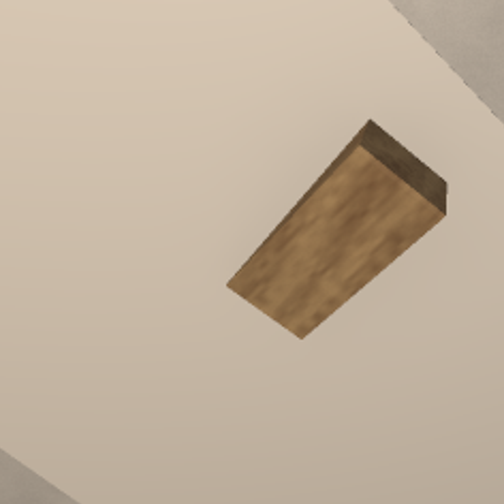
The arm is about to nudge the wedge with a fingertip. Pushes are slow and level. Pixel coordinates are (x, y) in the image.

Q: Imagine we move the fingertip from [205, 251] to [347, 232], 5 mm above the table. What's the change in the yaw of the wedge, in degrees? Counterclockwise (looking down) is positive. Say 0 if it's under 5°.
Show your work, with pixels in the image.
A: In the image, it goes mostly right.
The center of mass is at [350, 223]. Projected to the push's height, it's at [352, 216].
The push's line passes below the center of mass.
Pushing right, below the center of mass, turns it counterclockwise.
Answer: 33
